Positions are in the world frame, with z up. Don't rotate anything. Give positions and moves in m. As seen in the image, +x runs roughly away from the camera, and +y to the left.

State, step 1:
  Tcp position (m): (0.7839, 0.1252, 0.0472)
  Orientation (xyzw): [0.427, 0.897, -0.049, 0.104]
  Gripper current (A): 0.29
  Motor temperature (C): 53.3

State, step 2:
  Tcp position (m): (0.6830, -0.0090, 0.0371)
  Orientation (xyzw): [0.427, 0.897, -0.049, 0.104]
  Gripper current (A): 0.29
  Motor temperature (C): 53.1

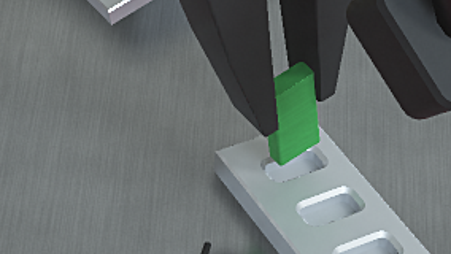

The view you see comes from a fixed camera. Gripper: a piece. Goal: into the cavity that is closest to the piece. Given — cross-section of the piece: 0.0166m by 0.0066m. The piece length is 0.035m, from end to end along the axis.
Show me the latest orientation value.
[0.427, 0.897, -0.049, 0.104]
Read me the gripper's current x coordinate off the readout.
0.6830
